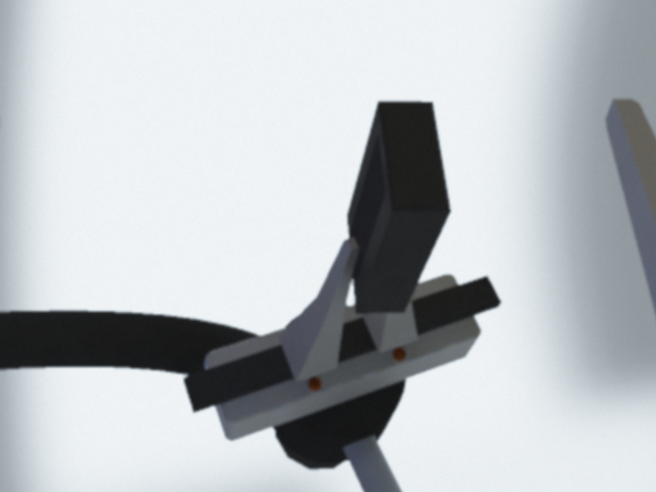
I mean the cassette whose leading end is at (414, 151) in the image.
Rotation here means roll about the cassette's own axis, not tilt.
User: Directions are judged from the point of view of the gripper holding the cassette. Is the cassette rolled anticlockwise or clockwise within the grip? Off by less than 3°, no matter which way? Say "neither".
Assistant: Anticlockwise
